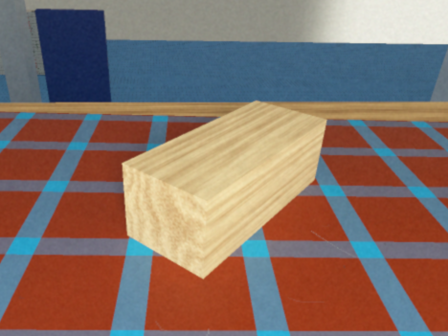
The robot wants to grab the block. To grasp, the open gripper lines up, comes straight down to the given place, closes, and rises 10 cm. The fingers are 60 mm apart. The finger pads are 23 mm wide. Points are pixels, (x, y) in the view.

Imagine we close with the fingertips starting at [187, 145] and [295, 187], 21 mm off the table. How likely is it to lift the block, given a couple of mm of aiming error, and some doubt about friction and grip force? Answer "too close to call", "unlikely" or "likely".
likely
